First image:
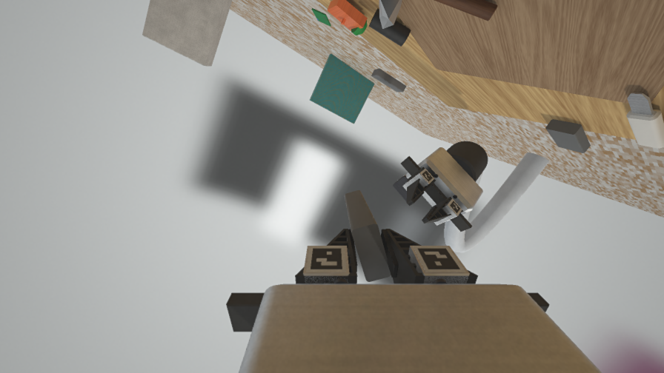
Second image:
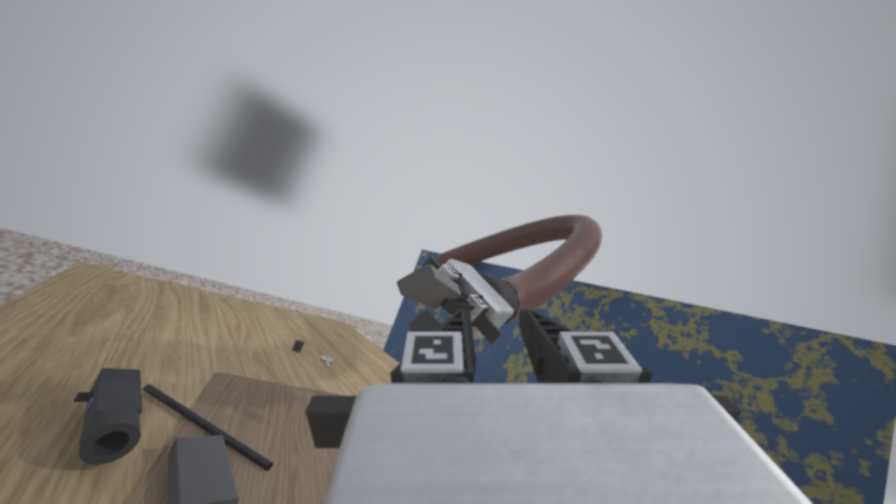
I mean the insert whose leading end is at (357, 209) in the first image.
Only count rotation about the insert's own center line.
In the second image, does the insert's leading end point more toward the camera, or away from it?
toward
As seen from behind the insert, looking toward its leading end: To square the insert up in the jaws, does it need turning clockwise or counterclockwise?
clockwise
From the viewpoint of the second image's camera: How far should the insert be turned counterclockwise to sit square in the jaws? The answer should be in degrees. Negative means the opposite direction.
17
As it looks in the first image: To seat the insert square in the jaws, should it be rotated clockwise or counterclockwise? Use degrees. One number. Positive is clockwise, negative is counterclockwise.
17
